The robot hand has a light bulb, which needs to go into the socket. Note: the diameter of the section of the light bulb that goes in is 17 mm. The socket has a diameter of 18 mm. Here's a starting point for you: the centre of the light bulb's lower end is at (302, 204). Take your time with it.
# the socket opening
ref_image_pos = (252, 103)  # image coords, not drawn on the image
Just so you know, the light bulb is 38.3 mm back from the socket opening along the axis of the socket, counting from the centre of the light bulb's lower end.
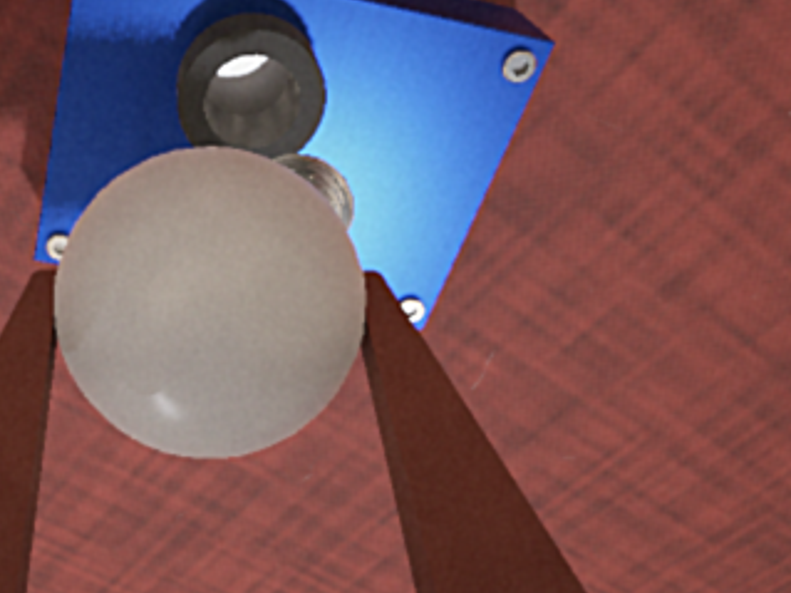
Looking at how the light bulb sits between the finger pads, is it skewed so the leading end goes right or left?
Right
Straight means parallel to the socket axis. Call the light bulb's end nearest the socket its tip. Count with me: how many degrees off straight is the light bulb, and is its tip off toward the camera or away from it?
15 degrees, away from the camera.
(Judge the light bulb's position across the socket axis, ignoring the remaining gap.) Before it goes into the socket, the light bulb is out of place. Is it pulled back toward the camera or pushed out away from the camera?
Pushed out
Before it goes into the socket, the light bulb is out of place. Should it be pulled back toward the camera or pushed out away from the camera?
Pulled back
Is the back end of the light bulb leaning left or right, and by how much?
Left, 21°
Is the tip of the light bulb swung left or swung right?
It's swung right.
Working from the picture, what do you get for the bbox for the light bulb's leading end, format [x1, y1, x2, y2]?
[255, 155, 351, 251]
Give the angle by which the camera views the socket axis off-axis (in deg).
22°
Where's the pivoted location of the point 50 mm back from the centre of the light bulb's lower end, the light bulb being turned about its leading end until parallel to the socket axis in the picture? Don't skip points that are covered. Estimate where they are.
(362, 420)
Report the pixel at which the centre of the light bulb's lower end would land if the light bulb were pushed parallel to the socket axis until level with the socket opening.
(276, 111)
